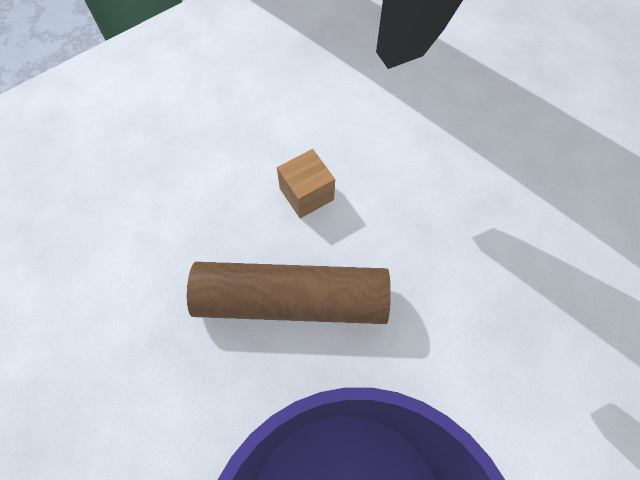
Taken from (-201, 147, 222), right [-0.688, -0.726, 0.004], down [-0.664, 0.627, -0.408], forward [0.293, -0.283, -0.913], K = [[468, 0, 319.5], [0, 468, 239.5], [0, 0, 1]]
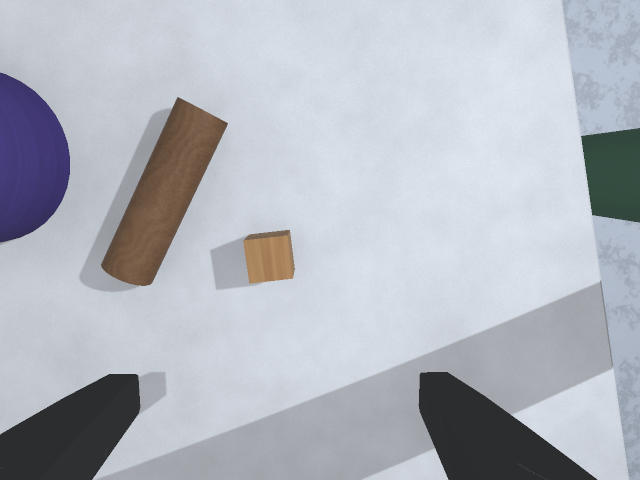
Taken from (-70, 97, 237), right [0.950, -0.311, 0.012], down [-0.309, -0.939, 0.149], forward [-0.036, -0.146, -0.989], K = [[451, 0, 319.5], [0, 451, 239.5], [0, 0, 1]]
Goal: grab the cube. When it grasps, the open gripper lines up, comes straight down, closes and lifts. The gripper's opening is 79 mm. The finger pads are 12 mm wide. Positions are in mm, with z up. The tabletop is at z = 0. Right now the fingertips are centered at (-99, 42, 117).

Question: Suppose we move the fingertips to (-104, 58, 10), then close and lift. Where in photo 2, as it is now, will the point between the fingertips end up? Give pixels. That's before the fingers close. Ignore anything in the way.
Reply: (276, 266)

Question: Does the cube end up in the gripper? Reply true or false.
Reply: true
